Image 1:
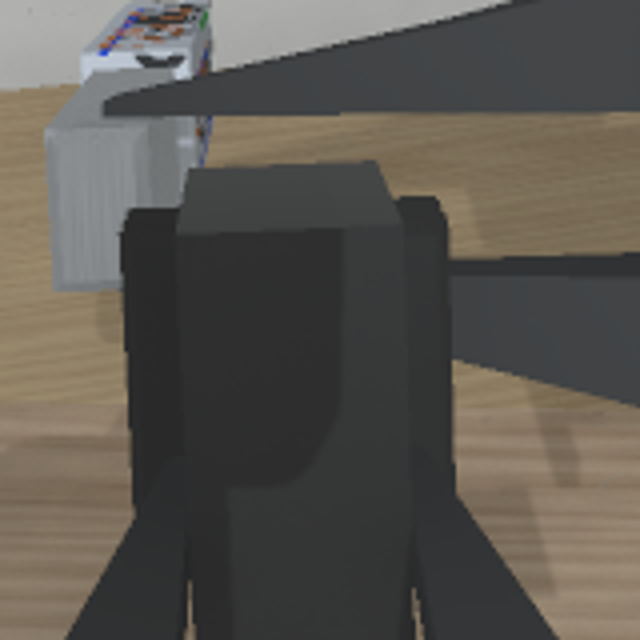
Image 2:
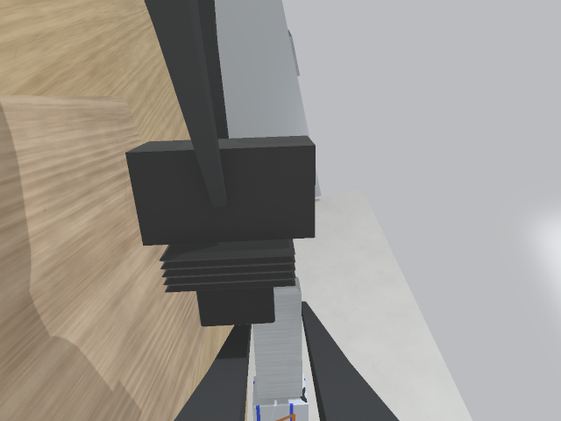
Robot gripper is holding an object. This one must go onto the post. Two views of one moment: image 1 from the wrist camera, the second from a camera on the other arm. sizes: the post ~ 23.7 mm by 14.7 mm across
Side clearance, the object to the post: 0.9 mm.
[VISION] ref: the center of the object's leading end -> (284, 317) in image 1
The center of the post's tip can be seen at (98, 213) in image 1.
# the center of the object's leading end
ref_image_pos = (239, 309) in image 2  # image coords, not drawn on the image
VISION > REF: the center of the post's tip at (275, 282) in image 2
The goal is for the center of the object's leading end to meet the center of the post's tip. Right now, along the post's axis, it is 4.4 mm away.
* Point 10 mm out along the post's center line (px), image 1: (90, 230)
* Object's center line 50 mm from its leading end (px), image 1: (295, 454)
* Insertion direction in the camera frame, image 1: [-0.03, -0.12, 0.99]
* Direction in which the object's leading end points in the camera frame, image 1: [-0.05, -0.12, 0.99]
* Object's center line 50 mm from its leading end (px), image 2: (229, 191)
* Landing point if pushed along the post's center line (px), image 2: (240, 318)
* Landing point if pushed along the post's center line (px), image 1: (284, 308)
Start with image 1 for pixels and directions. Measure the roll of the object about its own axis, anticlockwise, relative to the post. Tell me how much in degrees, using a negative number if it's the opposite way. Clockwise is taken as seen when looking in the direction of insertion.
0
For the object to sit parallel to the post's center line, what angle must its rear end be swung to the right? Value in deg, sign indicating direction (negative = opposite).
-1
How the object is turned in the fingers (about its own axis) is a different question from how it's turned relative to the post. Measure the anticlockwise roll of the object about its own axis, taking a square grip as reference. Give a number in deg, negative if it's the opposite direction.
0
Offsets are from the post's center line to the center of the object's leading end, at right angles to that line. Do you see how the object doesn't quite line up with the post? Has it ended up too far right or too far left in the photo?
It's ended up too far right.
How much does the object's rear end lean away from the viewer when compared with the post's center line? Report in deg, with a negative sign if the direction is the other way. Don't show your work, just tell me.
0
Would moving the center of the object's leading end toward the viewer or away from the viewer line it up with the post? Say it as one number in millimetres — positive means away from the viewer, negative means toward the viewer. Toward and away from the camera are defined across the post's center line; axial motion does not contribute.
-9.0
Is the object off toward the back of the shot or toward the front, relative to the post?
Toward the back
